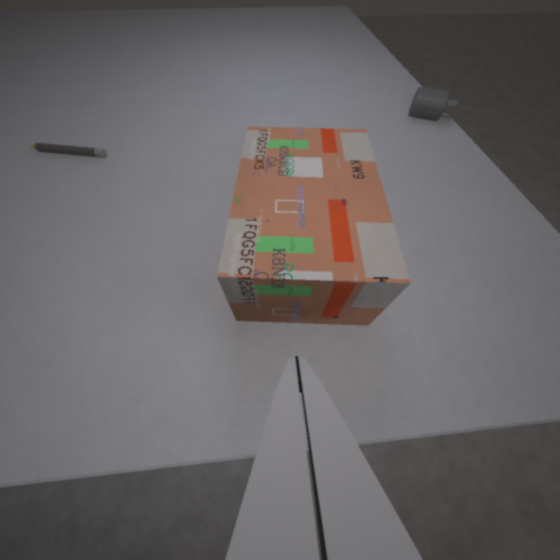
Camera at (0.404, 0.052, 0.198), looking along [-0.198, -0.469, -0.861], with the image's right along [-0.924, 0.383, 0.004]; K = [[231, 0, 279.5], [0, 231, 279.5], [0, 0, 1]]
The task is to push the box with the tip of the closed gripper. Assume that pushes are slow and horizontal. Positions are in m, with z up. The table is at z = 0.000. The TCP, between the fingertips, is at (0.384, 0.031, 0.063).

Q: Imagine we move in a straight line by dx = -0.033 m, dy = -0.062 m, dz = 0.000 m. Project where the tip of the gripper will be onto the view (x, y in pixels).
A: (302, 259)

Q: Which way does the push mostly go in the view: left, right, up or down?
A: up

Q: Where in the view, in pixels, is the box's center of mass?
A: (304, 220)

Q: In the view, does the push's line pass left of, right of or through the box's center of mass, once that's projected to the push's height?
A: Through it

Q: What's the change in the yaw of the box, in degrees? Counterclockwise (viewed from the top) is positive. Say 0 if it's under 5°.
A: 0

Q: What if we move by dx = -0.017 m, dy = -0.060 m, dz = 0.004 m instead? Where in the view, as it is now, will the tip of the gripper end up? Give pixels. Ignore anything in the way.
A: (282, 265)

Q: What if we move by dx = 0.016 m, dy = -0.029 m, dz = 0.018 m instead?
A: (248, 314)

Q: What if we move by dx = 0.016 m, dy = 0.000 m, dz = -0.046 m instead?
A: (272, 382)

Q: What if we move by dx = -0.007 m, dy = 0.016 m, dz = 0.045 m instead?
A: (339, 369)

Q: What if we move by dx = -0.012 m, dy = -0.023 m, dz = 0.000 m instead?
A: (298, 317)

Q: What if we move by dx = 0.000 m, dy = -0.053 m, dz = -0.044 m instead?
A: (266, 310)

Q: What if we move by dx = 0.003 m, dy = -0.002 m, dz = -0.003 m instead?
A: (289, 360)

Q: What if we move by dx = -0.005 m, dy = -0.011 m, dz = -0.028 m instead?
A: (294, 350)
